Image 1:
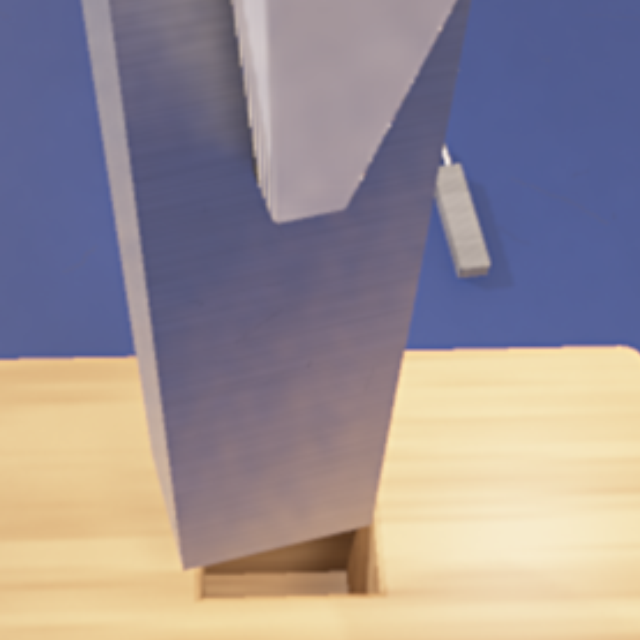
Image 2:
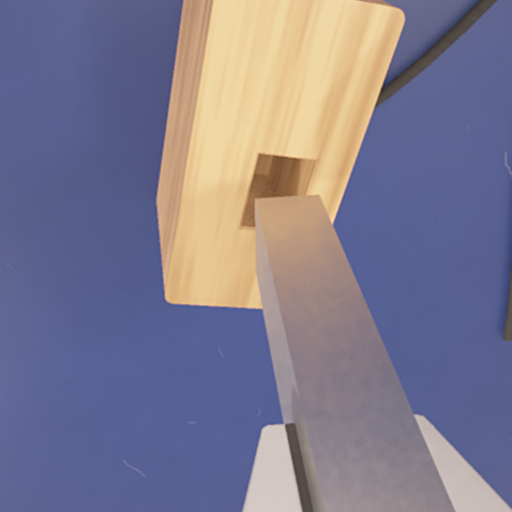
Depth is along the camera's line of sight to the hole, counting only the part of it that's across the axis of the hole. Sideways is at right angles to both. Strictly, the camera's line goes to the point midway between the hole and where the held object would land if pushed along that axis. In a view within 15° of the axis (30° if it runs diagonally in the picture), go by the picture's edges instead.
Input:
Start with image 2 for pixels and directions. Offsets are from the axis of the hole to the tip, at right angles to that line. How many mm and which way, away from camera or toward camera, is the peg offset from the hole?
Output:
3.1 mm away from the camera.
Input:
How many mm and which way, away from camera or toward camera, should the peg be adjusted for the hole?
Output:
3.1 mm toward the camera.
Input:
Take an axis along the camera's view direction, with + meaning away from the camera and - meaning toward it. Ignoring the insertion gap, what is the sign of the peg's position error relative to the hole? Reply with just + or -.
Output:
+
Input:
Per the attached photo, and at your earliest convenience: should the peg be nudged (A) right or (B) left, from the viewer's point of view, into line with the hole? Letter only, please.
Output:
A
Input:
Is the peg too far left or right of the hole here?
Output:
left
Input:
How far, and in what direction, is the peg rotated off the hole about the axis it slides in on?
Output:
13 degrees counterclockwise
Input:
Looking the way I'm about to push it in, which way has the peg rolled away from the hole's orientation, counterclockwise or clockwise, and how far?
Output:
Counterclockwise, 13°.
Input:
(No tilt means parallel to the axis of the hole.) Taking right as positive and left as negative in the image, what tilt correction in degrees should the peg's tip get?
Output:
-4°
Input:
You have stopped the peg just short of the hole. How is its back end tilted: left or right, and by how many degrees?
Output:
Left, 4°
